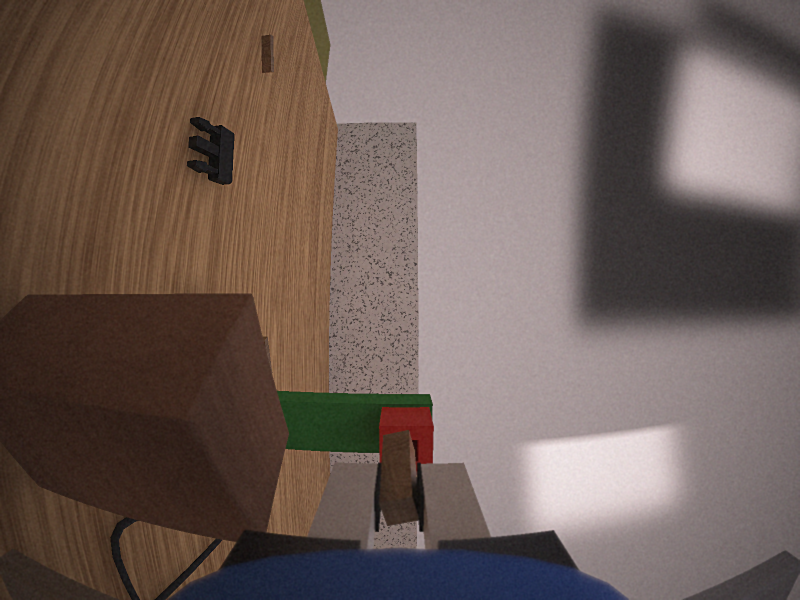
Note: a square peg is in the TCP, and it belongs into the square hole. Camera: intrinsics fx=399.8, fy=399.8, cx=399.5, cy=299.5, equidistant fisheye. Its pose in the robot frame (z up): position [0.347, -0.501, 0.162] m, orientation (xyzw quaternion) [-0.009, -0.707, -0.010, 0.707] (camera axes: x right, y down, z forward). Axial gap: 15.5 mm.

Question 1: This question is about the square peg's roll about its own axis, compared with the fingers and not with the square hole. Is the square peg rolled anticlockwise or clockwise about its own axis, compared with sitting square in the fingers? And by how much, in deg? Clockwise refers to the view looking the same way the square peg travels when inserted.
anticlockwise, 13.9°
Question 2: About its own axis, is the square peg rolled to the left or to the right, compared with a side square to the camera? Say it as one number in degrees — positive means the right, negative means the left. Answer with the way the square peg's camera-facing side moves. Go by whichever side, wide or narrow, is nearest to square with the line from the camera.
-13.7
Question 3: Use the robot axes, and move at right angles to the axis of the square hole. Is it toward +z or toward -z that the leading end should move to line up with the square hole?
+z
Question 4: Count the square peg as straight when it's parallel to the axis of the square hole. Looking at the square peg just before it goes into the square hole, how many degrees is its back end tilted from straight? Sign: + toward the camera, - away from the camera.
-9.4°
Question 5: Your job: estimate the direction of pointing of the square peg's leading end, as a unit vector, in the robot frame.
[-0.99, -0.16, 0.00]
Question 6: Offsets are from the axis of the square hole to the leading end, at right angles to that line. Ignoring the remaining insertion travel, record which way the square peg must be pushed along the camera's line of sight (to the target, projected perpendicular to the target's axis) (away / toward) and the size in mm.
Away, 9 mm
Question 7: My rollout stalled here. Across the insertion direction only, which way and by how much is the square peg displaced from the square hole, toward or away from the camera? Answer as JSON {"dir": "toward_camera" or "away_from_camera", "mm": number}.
{"dir": "toward_camera", "mm": 9}
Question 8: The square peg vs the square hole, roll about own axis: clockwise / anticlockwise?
anticlockwise
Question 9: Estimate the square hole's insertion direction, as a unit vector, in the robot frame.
[-1.00, 0.00, 0.00]
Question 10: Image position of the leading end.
[399, 443]
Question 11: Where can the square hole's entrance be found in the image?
[406, 450]
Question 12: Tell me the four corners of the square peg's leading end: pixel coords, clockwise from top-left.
[383, 435], [408, 429], [414, 451], [389, 456]
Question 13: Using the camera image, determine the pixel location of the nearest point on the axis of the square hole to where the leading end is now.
[407, 469]
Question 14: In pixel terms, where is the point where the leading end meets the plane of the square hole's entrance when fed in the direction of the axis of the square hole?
[399, 426]
